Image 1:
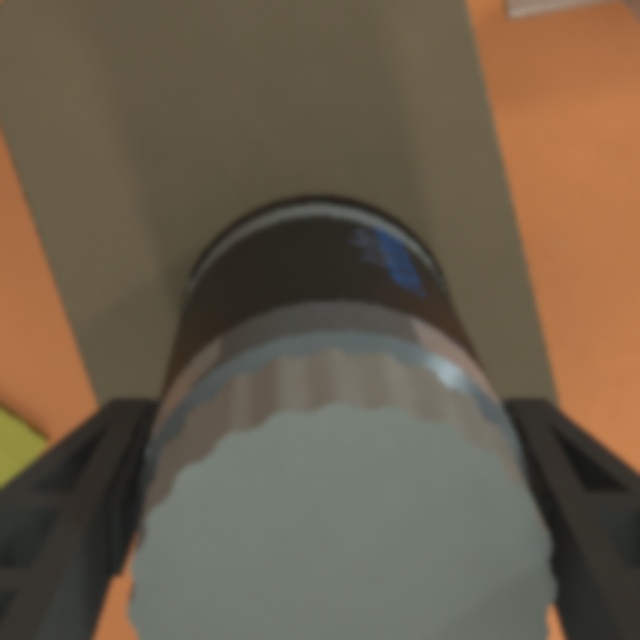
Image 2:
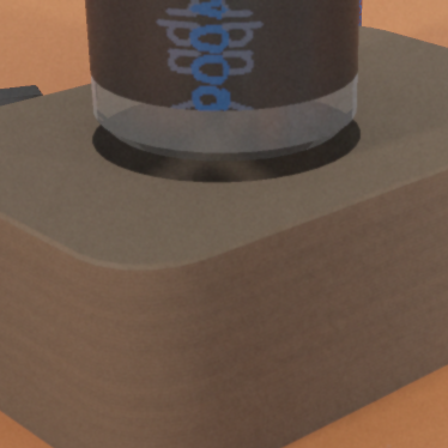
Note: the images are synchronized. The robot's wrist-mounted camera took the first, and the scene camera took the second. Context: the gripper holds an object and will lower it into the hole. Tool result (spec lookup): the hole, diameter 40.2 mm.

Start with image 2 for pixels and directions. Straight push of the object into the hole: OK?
Yes. It's lined up and straight, so push it straight in.
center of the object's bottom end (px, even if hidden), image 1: [316, 332]
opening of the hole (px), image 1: [317, 327]
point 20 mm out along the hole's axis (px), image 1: [320, 382]
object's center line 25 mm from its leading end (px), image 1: [323, 405]
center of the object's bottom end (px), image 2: [226, 118]
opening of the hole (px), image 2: [227, 133]
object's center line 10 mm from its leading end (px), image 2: [224, 52]
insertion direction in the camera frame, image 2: [0.00, 0.87, 0.49]
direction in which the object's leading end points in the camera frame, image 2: [-0.02, 0.87, 0.49]
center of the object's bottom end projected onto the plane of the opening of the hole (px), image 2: [227, 132]
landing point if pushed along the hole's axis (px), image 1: [316, 327]
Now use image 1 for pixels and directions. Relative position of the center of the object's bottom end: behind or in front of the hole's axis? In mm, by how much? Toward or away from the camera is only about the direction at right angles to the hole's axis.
0.0 mm
